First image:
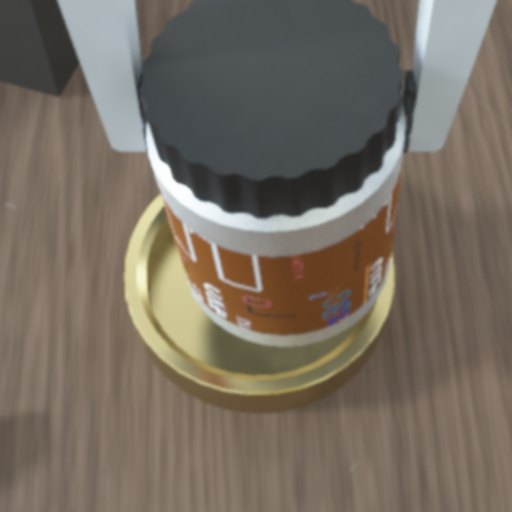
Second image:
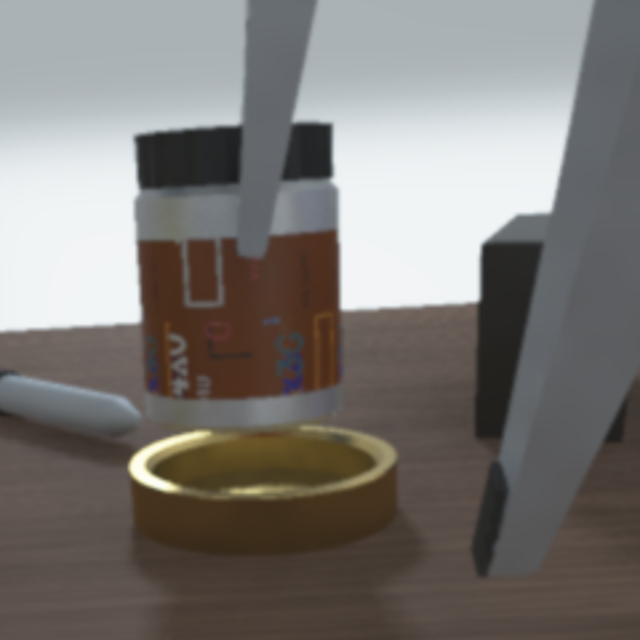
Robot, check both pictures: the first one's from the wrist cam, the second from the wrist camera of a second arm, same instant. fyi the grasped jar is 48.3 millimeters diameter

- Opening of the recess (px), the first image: (259, 265)
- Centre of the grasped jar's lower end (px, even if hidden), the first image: (287, 255)
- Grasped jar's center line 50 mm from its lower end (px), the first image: (275, 126)
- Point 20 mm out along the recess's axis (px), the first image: (257, 224)
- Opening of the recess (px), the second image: (262, 457)
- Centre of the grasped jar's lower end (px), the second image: (244, 416)
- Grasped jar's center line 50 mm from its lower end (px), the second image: (236, 204)
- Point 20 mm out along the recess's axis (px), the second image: (259, 380)
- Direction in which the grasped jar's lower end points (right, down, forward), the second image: [0.06, 0.95, 0.31]
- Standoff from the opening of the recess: 12.7 mm
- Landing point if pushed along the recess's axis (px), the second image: (246, 465)
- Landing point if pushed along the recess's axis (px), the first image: (287, 279)

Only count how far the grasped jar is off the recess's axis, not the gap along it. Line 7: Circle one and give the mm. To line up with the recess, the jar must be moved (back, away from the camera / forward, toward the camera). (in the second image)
Back, away from the camera, 7.0 mm

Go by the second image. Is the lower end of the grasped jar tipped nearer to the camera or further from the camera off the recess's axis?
Nearer

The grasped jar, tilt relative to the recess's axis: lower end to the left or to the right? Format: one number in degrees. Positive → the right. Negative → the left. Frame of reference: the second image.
0
